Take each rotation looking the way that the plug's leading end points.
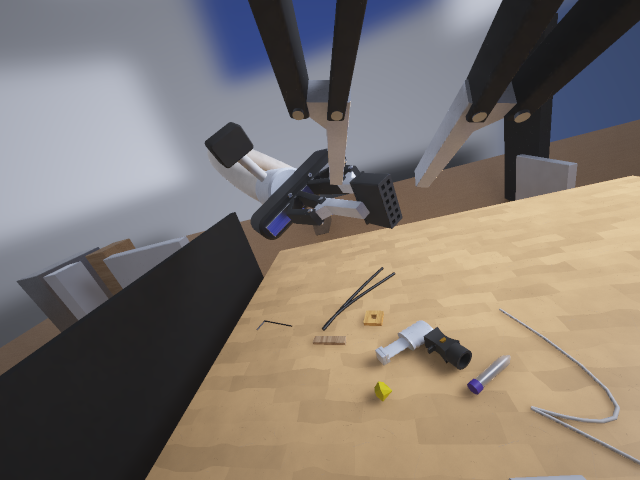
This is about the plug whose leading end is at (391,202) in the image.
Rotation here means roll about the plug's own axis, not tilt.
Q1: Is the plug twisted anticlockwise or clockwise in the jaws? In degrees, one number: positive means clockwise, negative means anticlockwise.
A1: -10
